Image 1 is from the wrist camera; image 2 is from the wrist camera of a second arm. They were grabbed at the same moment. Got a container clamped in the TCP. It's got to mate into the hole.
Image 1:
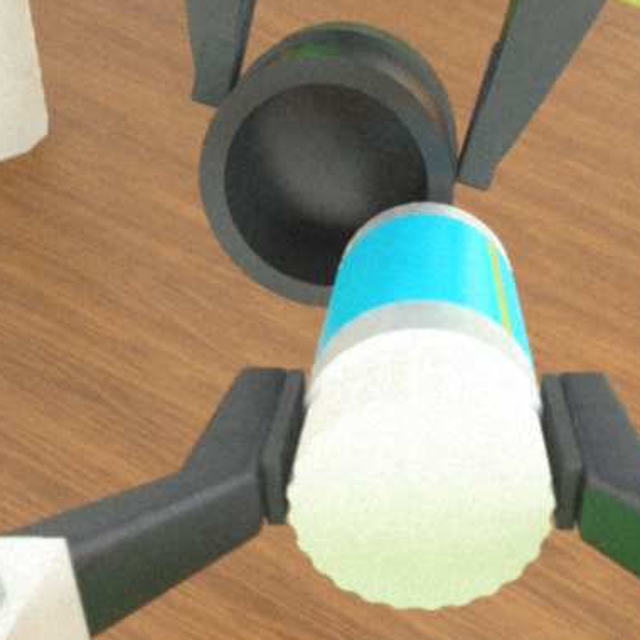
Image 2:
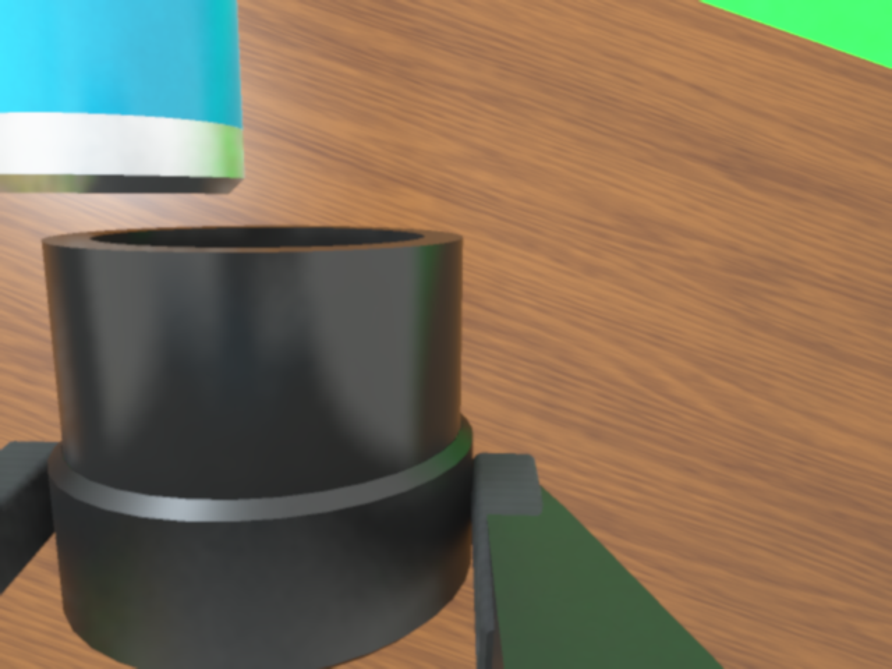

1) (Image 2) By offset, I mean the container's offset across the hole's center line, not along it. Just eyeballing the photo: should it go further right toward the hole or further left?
It should go further right.

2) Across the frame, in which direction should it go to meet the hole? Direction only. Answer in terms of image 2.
right

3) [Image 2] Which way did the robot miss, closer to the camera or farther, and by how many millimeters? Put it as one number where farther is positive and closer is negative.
+16.5 mm
